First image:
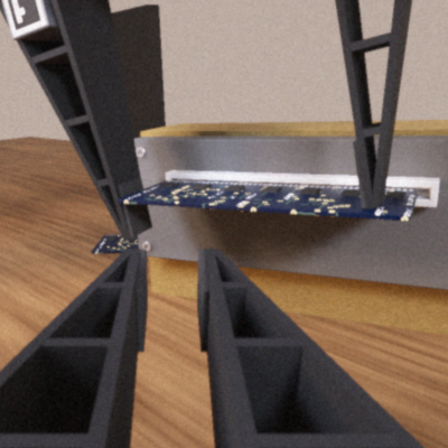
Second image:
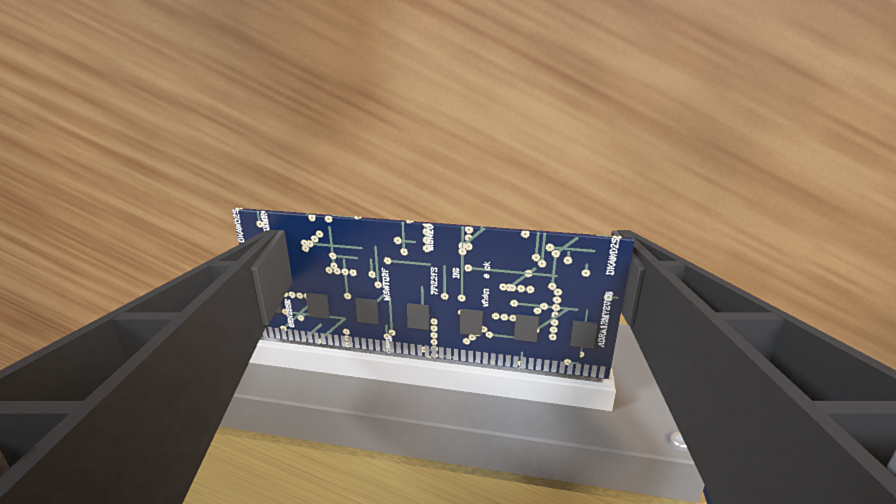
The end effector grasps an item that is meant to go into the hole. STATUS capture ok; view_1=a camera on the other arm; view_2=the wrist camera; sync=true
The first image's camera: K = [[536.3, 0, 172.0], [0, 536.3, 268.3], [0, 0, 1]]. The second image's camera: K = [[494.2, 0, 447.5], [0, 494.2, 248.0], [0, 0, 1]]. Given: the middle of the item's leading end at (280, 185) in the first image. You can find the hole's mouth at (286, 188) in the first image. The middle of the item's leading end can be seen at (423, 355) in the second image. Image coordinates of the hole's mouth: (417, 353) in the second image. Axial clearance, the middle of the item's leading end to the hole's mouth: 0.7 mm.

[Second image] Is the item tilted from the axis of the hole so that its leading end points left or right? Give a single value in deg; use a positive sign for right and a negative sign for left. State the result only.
+0.1
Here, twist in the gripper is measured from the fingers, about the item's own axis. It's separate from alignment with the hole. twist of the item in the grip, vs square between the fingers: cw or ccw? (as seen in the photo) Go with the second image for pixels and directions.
cw
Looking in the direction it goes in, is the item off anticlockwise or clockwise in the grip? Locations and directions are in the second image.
clockwise
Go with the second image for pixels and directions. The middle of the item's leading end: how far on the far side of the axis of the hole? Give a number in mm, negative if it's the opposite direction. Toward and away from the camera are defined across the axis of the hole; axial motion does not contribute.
-1.6
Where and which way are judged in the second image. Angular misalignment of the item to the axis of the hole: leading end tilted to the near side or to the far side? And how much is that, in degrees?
0.0 deg
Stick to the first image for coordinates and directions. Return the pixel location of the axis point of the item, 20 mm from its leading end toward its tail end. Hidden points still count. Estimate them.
(264, 196)
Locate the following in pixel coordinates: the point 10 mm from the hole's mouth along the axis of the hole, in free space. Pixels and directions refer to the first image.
(278, 193)
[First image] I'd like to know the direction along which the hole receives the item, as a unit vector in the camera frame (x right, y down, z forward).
[0.45, -0.32, 0.83]
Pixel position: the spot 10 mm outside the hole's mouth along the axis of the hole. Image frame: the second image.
(416, 324)
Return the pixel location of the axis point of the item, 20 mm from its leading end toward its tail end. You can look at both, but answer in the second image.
(421, 292)
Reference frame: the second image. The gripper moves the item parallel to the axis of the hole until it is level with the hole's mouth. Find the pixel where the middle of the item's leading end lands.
(423, 357)
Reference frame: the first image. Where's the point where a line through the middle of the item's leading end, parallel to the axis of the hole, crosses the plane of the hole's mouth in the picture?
(280, 185)
